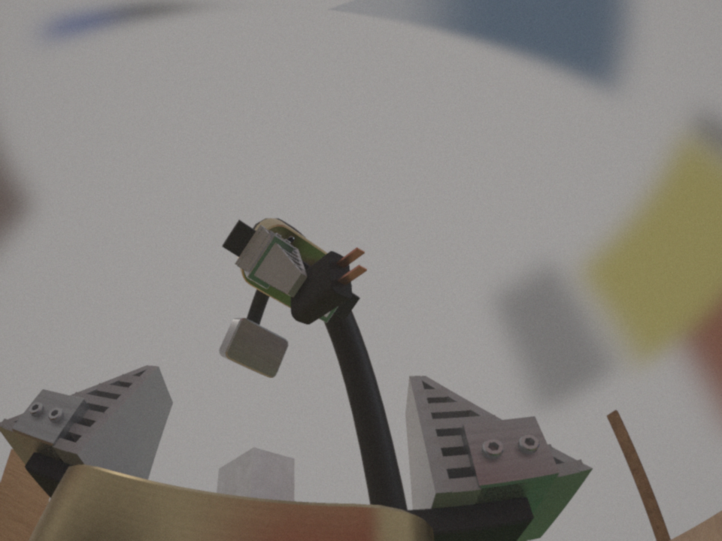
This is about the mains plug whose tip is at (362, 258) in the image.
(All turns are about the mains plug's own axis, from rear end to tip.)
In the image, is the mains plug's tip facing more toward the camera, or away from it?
Toward

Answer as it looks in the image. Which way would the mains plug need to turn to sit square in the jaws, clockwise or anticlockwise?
Clockwise
